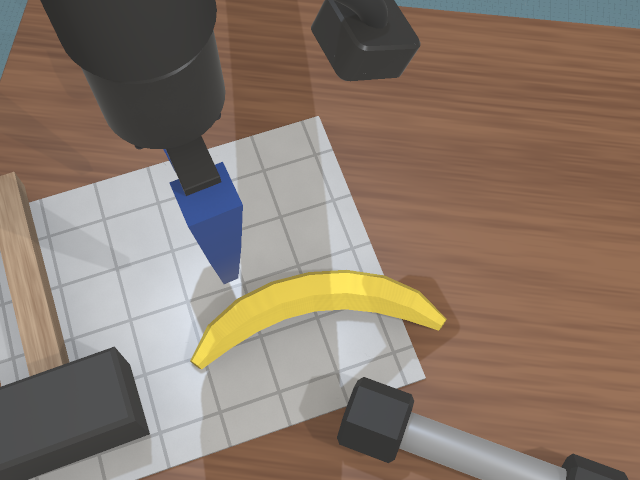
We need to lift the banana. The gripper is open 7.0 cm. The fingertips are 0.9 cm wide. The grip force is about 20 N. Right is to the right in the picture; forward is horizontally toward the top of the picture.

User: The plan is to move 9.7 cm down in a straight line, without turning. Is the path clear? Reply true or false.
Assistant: false
